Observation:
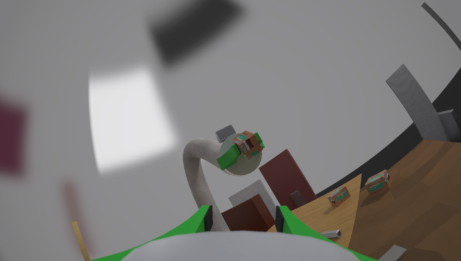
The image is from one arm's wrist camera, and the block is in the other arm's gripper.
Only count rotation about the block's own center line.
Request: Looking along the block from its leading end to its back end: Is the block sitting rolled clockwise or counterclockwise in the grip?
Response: Counterclockwise
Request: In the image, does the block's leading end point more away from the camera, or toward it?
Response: Toward
